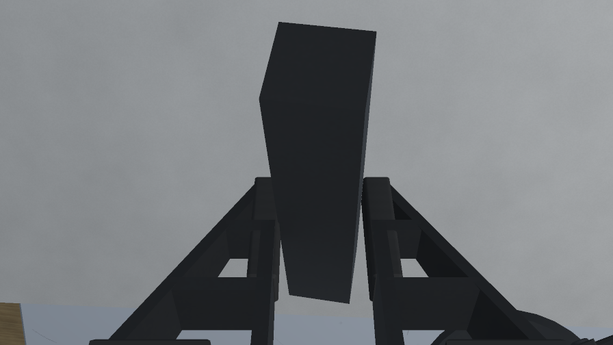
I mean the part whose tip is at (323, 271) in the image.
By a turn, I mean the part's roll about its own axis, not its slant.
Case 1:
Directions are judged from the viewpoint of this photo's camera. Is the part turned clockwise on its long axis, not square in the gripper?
Yes
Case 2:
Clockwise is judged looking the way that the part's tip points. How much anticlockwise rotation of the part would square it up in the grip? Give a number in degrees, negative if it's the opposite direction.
9
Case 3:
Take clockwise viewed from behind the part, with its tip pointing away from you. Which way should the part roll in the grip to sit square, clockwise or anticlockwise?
Anticlockwise
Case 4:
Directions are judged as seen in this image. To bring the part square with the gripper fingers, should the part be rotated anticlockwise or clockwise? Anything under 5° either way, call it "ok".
Anticlockwise
